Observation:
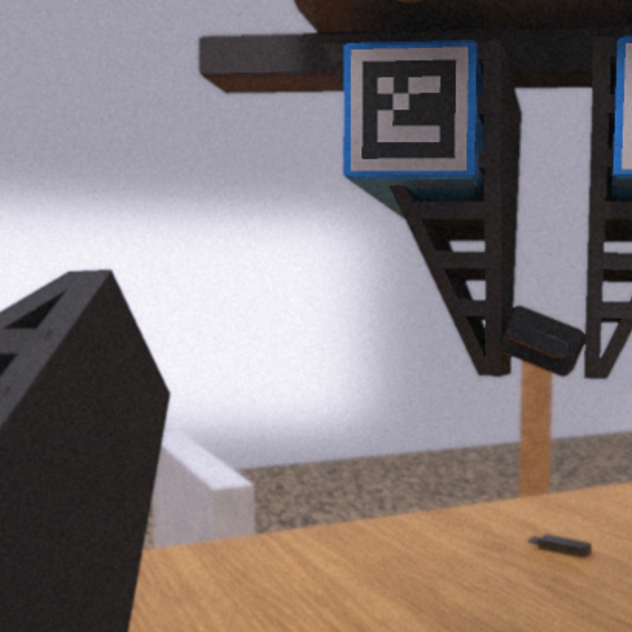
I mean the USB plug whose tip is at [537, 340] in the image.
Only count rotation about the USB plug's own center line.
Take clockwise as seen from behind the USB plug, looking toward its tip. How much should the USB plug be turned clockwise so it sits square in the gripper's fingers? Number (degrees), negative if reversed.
21
